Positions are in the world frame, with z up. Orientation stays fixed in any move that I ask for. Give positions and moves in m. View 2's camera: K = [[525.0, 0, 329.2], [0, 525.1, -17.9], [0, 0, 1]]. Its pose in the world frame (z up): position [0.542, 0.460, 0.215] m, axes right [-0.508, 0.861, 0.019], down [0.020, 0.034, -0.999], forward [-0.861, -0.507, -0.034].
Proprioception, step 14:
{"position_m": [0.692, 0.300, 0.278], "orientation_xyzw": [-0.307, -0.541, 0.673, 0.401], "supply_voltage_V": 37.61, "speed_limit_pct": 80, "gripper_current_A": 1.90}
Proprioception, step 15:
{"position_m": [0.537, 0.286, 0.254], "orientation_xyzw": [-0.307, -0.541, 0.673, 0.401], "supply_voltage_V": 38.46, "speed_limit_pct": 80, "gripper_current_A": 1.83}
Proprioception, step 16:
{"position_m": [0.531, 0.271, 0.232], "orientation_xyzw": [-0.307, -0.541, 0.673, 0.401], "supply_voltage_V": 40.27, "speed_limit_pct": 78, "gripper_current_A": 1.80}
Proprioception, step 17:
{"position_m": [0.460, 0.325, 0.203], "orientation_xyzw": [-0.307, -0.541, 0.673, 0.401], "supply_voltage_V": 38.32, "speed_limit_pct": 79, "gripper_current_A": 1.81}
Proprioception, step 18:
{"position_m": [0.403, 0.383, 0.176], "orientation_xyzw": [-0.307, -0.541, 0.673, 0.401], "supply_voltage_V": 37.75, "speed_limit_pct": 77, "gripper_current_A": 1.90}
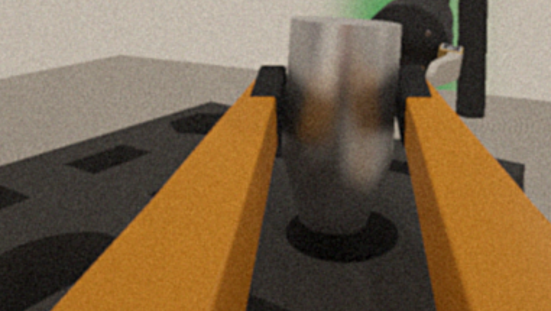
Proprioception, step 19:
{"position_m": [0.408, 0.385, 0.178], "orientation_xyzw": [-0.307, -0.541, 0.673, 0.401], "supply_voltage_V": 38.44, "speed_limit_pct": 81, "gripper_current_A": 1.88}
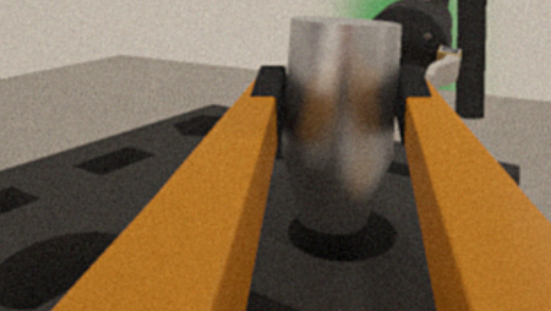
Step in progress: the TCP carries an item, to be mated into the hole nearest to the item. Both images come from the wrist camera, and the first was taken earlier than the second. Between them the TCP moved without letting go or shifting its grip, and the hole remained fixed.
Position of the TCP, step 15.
[0.537, 0.286, 0.254]
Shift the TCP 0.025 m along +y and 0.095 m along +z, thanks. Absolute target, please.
[0.408, 0.410, 0.273]
